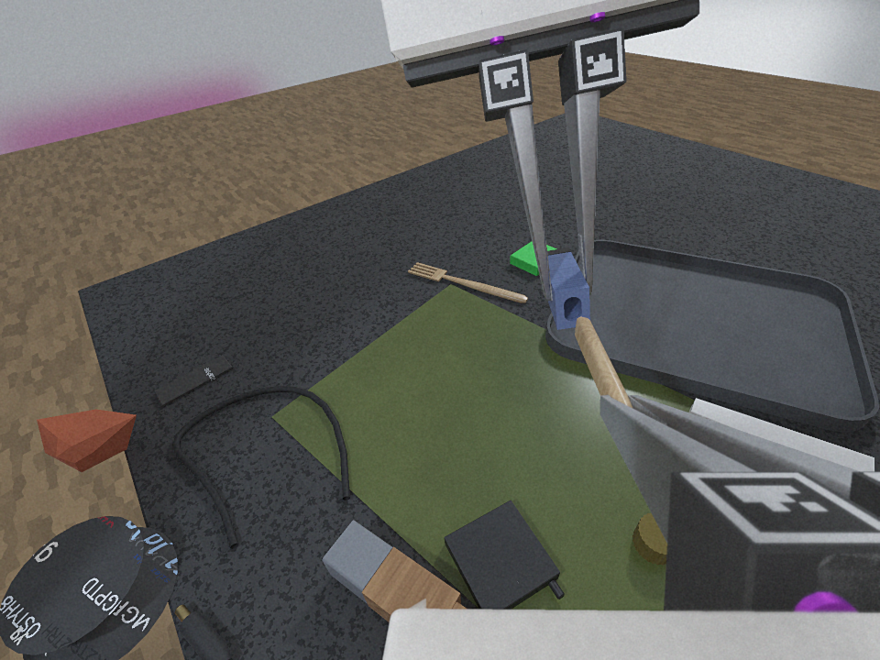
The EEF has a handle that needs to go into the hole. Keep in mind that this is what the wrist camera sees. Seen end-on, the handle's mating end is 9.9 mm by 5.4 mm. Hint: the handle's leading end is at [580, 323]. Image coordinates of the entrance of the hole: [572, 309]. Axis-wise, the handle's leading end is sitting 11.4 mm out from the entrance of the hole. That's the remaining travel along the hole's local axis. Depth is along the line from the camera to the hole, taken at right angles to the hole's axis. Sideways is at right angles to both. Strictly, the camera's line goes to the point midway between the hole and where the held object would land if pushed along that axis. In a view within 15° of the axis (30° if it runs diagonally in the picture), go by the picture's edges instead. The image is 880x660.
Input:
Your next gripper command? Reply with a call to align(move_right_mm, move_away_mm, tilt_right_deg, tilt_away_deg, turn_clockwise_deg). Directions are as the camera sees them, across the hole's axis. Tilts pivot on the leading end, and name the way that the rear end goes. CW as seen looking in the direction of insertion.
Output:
align(-0.5, 0.0, -1, 0, -9)
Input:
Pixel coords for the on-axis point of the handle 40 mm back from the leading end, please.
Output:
[610, 388]
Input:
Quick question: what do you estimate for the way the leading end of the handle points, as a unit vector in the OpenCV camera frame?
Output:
[0.02, -0.53, 0.85]
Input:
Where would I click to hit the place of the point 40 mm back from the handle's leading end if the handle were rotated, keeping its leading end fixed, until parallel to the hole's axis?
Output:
[608, 389]
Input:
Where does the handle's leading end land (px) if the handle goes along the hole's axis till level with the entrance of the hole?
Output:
[574, 308]
